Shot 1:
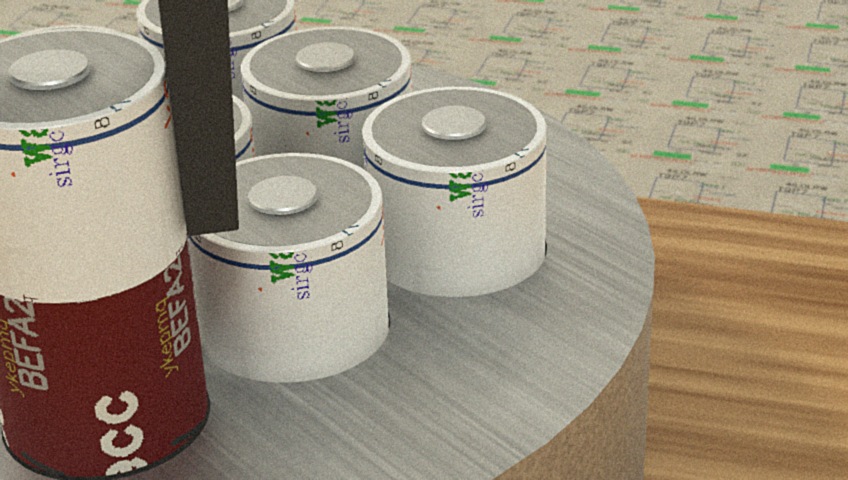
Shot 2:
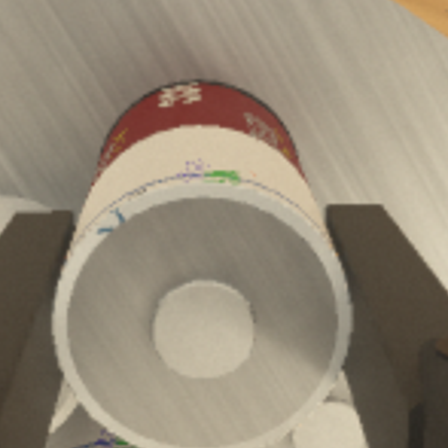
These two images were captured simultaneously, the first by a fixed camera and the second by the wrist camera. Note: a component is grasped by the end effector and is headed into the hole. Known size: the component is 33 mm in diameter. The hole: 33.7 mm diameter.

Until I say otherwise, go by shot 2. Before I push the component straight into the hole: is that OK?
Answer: Yes. It's lined up and straight, so slide it straight in.
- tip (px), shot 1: x=106, y=413
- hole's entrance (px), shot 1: x=106, y=414
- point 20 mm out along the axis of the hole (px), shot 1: x=90, y=312
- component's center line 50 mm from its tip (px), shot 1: x=61, y=141
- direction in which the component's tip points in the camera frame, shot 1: [0.03, 0.85, 0.52]
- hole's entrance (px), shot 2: x=199, y=180
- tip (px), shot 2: x=199, y=182
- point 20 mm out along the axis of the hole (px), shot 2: x=200, y=216
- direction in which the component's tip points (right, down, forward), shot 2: [-0.08, -0.28, 0.96]
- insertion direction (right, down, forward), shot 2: [-0.08, -0.28, 0.96]
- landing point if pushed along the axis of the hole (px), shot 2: x=199, y=182
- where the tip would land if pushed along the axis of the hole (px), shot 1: x=106, y=414

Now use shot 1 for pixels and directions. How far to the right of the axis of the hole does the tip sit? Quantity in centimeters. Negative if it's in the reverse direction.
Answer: 0.00
